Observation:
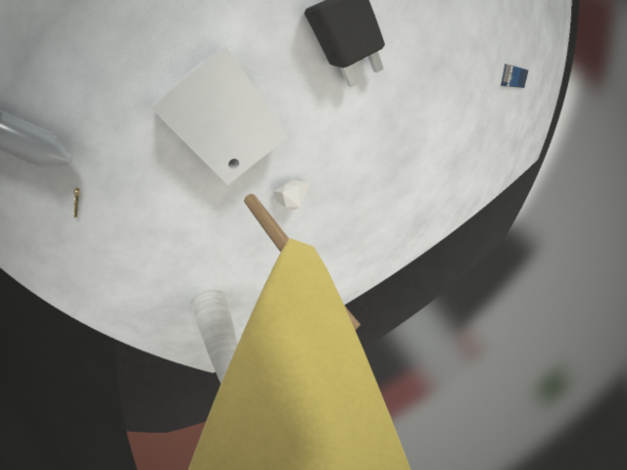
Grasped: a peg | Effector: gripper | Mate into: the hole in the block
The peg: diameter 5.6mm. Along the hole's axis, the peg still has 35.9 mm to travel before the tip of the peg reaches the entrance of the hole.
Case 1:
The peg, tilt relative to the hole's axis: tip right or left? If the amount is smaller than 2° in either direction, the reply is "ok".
left

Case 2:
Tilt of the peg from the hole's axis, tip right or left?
left

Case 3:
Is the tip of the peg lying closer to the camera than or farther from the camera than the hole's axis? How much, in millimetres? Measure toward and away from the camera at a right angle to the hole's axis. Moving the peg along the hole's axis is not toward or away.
closer, 0.1 mm

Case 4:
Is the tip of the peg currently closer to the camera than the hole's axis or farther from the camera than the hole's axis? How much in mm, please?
closer, 0.1 mm

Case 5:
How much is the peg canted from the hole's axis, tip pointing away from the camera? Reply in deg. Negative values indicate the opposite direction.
-7

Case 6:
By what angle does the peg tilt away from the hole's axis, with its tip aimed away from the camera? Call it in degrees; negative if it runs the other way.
-7
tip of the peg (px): [249, 199]
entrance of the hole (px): [233, 163]
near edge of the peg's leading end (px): [248, 194]
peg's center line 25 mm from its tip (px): [278, 237]
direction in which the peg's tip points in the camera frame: [-0.58, -0.65, 0.49]
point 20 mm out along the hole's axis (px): [241, 181]
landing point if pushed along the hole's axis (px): [233, 163]
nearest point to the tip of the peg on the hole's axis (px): [250, 199]
